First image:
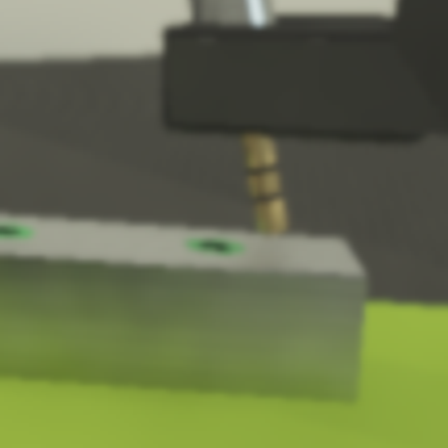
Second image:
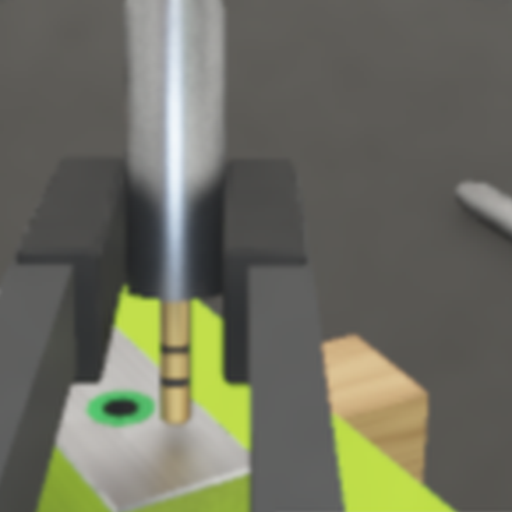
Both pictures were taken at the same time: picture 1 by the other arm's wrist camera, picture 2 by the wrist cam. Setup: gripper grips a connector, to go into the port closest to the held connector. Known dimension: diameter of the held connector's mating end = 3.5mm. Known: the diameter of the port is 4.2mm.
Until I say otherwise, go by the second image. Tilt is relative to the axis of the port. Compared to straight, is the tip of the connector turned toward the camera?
Yes

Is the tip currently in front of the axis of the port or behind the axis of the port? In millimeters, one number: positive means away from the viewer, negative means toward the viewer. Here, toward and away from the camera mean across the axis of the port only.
-5.4

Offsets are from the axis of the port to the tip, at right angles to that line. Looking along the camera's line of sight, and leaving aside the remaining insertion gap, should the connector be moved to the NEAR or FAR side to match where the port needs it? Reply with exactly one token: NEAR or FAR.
FAR
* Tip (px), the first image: (273, 234)
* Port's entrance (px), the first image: (214, 246)
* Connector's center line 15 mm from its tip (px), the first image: (251, 114)
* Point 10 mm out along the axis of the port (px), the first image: (220, 165)
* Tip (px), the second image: (175, 422)
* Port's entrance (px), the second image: (120, 408)
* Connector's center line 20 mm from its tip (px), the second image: (175, 235)
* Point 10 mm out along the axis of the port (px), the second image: (118, 326)
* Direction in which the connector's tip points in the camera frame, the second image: [0.00, 0.99, 0.12]
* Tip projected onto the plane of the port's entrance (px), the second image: (175, 432)
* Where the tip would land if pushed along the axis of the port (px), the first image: (272, 244)

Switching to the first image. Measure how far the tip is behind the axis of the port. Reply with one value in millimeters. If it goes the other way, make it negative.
3.7

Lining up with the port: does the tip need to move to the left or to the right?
Left
